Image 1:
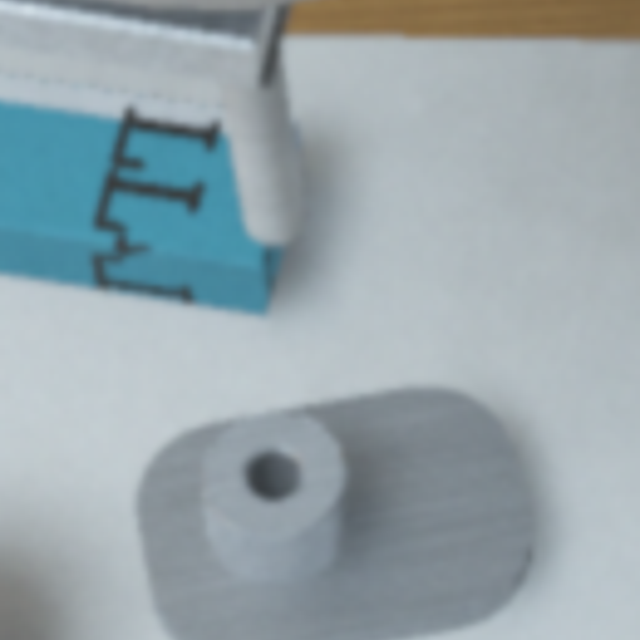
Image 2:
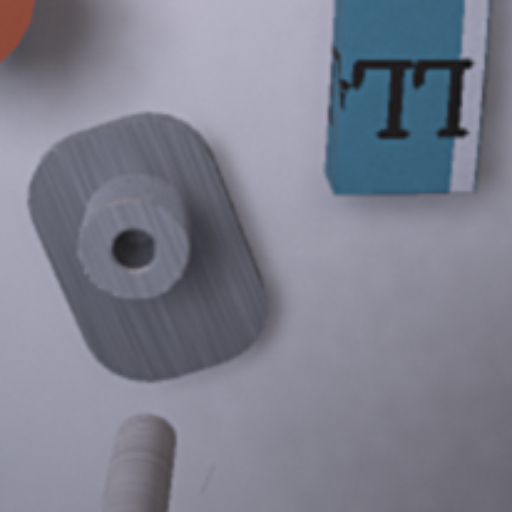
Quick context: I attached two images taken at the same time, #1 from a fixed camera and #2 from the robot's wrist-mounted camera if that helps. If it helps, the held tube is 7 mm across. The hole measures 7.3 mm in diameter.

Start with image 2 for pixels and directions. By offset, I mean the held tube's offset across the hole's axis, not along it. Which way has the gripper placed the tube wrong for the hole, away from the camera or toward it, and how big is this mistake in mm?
Away from the camera, 2 mm.
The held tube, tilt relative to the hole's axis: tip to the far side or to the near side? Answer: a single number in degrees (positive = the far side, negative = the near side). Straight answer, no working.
2
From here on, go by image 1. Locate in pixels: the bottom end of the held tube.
(275, 217)
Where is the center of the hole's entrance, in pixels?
(273, 473)
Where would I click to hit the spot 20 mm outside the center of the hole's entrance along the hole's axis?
(266, 396)
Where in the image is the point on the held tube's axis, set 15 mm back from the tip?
(264, 147)
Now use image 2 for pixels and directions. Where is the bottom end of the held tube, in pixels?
(146, 438)
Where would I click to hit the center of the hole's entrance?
(133, 250)
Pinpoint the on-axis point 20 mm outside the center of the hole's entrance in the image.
(127, 301)
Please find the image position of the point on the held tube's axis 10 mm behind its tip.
(138, 483)
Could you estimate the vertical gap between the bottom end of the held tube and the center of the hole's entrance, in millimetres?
55
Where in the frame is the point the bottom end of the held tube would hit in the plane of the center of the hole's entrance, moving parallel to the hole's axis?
(157, 261)
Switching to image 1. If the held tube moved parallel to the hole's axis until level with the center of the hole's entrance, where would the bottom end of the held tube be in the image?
(293, 449)
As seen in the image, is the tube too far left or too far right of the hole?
Too far right
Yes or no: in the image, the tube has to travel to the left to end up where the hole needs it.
Yes
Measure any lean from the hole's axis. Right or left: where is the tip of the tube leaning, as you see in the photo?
right
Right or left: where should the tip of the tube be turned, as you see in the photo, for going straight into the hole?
left
